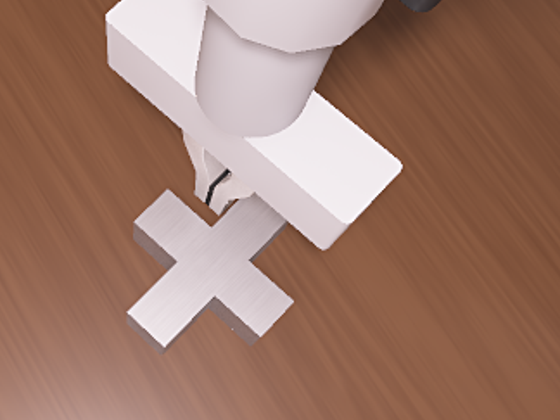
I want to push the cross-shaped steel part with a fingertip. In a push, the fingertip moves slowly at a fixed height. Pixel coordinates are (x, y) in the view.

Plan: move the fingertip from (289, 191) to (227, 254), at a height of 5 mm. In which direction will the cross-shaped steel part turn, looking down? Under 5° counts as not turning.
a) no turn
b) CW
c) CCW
a
